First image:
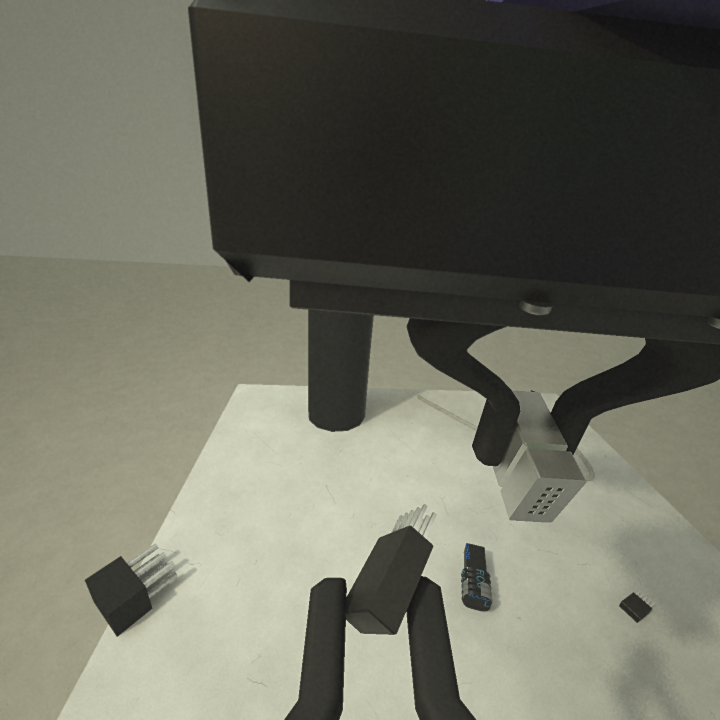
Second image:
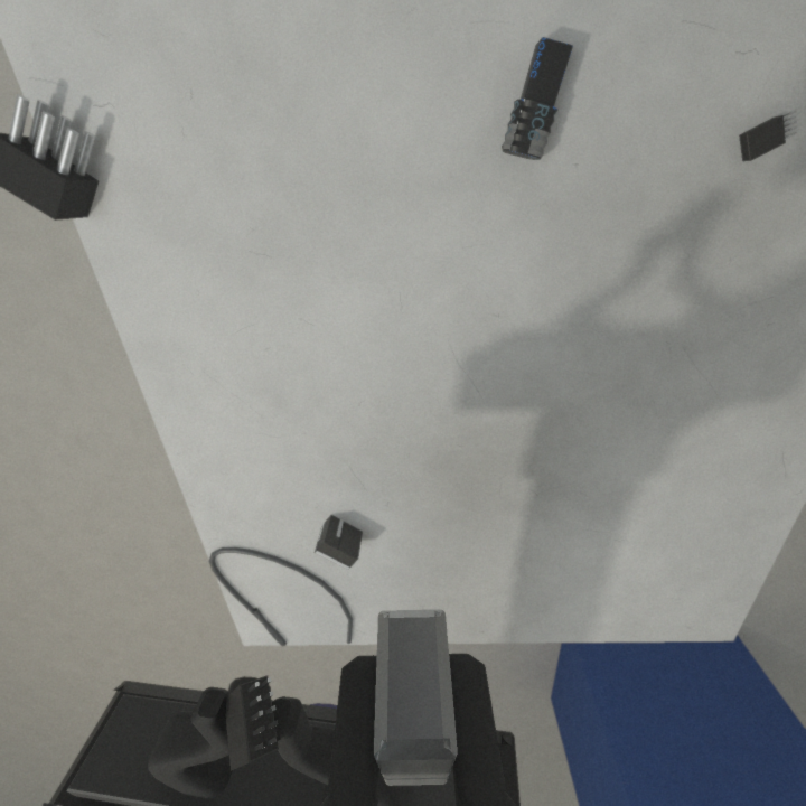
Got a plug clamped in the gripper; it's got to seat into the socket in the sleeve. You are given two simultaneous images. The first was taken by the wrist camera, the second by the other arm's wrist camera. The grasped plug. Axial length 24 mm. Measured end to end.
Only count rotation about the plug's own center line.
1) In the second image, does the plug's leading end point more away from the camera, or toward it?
toward

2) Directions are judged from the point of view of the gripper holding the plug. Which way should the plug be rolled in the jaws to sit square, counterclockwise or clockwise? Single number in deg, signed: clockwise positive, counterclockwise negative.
-31

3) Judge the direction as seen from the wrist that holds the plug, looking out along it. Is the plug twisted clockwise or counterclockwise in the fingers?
clockwise

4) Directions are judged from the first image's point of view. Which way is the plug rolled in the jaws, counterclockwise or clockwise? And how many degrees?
clockwise, 31°

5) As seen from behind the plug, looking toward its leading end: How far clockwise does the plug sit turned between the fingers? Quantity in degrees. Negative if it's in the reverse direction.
31
